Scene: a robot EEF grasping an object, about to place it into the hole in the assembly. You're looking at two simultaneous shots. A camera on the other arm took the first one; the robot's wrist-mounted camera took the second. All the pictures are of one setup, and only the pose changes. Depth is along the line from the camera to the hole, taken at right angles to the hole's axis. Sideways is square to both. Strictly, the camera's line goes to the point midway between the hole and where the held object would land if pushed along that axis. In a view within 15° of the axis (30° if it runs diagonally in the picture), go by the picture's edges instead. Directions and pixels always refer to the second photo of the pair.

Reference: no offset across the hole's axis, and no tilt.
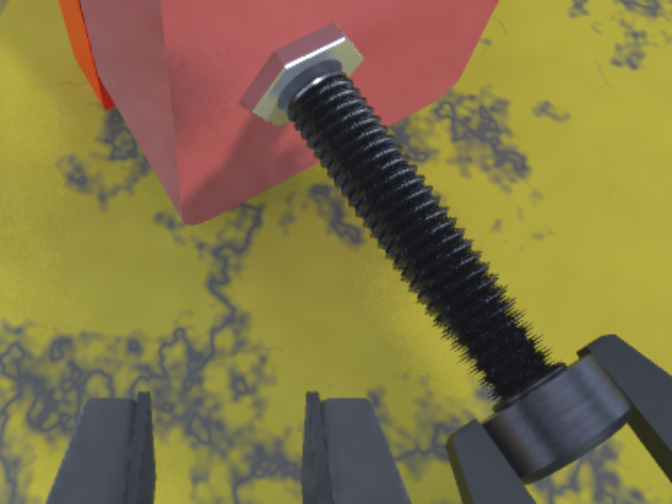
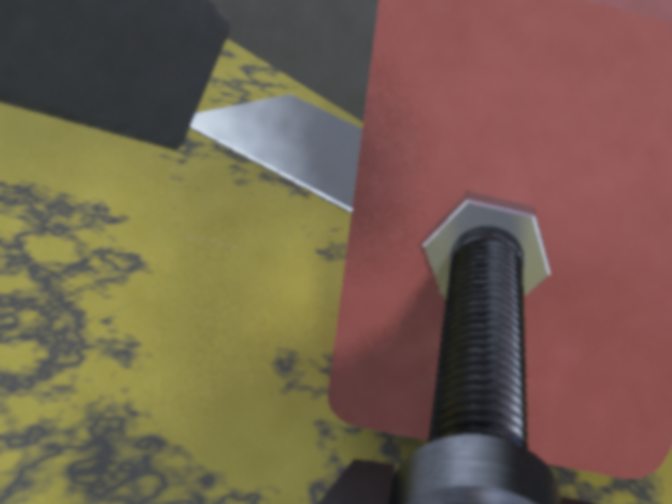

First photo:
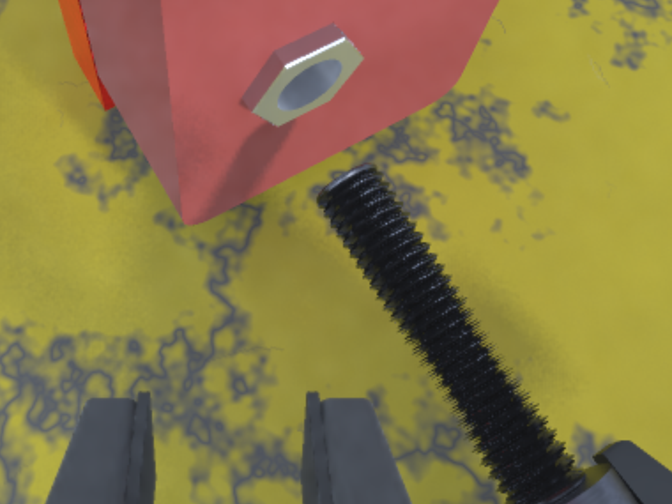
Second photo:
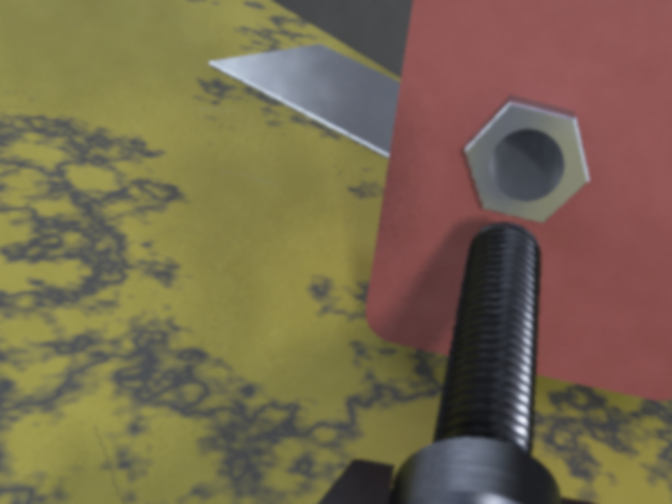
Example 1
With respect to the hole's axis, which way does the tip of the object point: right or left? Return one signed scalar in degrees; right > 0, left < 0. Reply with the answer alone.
+2
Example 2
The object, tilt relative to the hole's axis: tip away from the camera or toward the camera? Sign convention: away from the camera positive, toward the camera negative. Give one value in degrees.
-1
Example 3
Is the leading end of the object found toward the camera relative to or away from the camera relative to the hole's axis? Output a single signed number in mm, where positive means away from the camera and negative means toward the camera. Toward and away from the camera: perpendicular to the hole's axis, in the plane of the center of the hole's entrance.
+11.3
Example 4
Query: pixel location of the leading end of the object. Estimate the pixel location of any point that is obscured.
(504, 253)
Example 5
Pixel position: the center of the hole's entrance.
(527, 166)
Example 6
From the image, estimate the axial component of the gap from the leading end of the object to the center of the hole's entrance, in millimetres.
19.1

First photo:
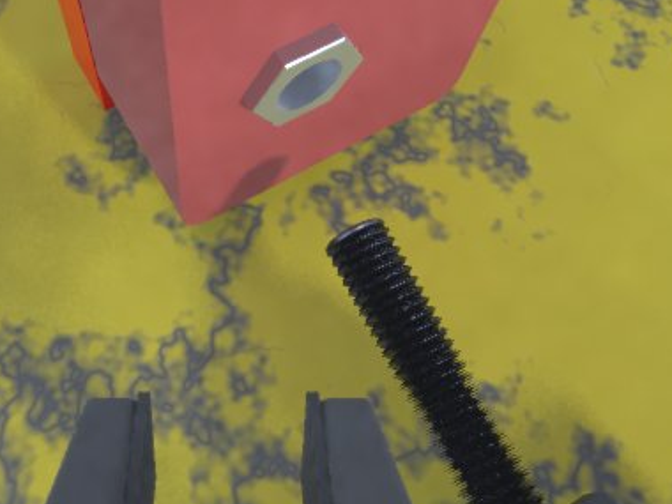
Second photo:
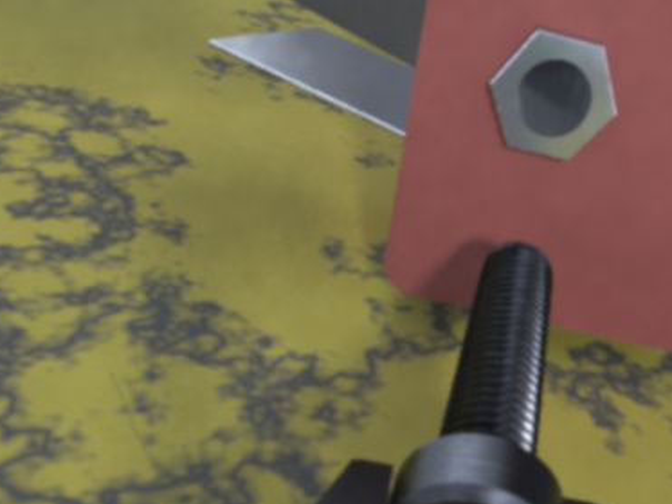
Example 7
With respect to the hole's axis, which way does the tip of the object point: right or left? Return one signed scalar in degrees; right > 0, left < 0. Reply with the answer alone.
+5
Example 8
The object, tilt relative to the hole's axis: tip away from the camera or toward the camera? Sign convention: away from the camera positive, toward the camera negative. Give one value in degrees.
+2
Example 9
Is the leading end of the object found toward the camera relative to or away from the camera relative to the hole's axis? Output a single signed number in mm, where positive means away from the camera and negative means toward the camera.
+27.5
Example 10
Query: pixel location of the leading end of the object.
(517, 273)
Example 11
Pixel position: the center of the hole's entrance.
(553, 99)
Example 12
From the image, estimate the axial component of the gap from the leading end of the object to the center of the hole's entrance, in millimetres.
25.8

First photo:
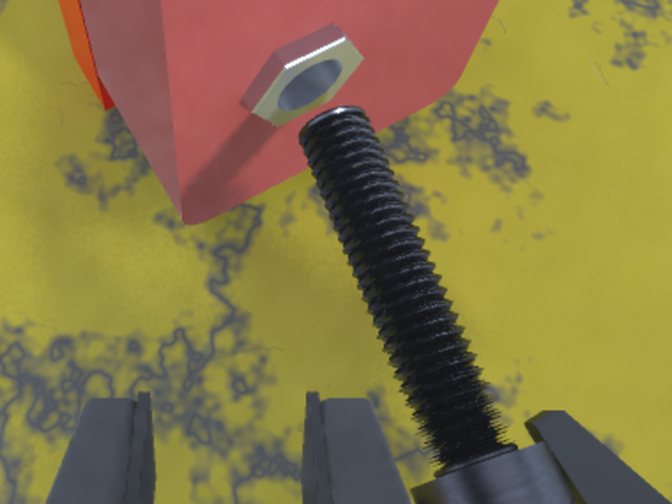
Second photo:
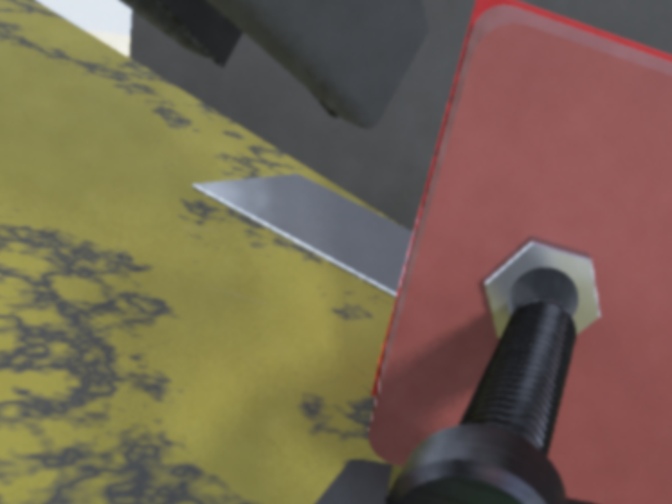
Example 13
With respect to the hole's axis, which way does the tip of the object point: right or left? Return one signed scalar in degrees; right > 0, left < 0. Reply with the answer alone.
+11
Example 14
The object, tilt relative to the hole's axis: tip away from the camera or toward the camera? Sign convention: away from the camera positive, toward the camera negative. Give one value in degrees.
+7
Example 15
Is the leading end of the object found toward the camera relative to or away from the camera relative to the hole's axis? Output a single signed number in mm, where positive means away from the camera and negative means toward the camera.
+3.0
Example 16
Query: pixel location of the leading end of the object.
(542, 330)
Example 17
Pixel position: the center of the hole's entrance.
(543, 300)
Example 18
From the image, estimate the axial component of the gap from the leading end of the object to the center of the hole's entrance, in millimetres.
8.9

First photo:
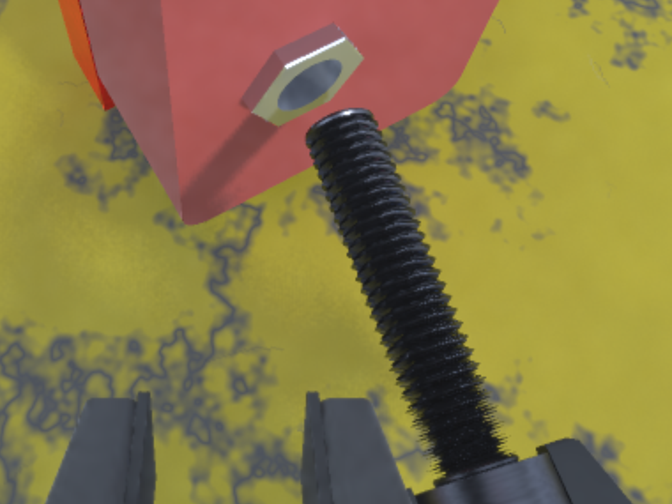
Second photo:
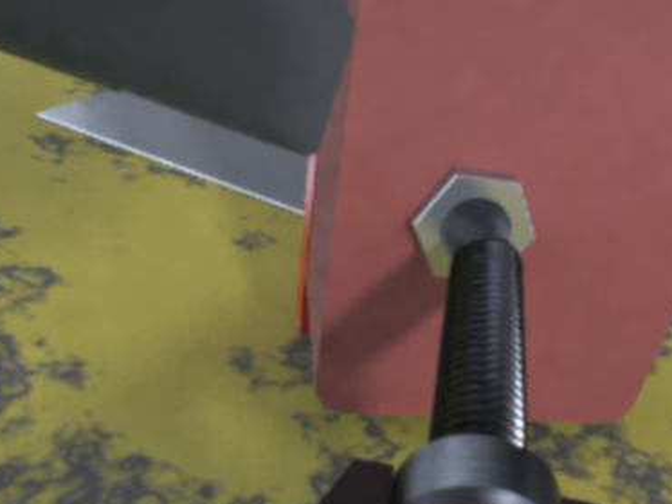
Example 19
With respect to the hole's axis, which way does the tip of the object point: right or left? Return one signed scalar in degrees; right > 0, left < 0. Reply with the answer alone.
+12
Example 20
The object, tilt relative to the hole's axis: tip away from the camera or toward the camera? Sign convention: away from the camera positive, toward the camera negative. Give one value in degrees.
+7
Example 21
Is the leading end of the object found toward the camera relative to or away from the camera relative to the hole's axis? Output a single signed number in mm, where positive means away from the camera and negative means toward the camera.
+2.4
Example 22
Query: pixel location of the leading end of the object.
(486, 265)
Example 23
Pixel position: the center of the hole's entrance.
(475, 232)
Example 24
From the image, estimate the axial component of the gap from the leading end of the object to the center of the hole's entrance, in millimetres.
10.5

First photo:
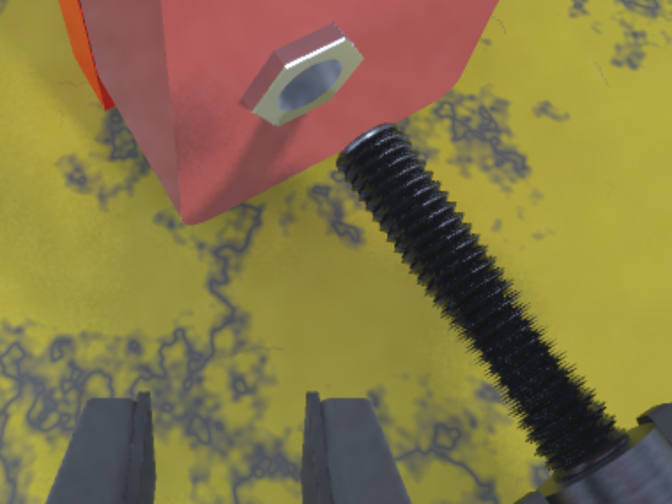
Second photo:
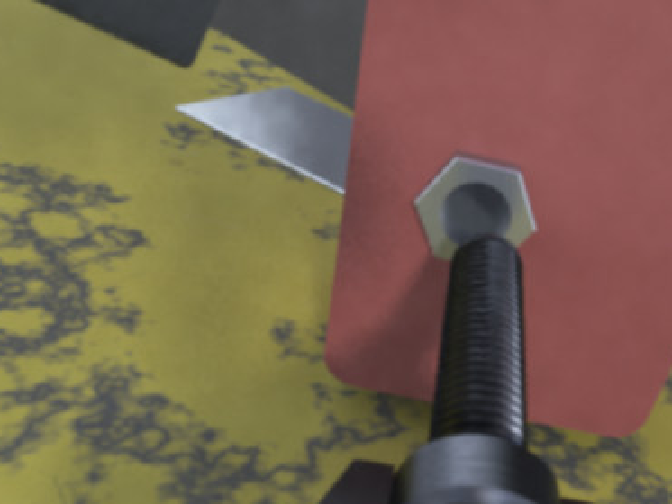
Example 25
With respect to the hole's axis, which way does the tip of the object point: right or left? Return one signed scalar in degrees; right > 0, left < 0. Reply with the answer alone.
0
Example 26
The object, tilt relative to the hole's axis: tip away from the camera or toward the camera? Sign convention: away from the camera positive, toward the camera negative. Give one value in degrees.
-1
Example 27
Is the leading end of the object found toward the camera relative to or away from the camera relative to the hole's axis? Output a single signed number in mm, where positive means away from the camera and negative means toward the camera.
+3.5
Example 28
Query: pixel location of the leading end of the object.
(486, 265)
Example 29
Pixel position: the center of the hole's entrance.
(475, 217)
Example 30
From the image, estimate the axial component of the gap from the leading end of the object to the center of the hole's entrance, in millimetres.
16.7
